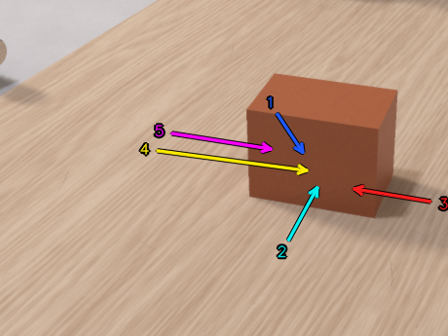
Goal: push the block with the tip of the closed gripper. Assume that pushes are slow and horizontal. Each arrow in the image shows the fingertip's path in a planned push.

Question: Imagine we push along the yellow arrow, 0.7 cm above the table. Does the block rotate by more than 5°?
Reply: No.
